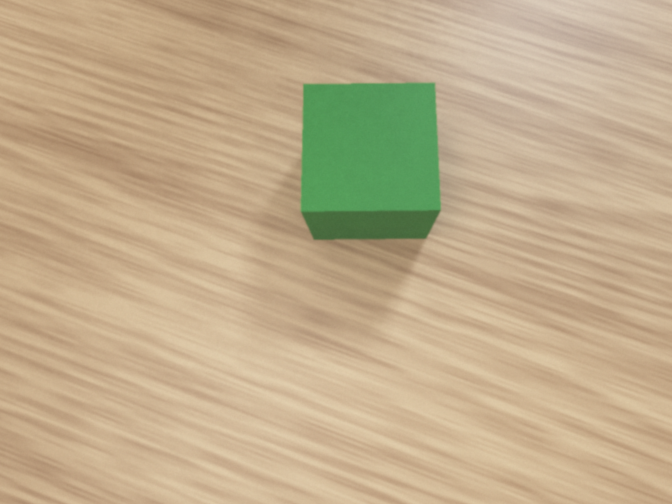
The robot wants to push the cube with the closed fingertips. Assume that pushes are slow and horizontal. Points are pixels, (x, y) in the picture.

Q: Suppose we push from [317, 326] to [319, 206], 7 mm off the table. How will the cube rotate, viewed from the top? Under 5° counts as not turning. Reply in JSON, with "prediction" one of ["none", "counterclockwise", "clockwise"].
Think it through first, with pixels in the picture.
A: In the picture, it goes mostly up.
The center of mass is at [369, 167]. Projected to the push's height, it's at [369, 180].
The push's line passes left of the center of mass.
Pushing up, left of the center of mass, turns it clockwise.
Answer: {"prediction": "clockwise"}
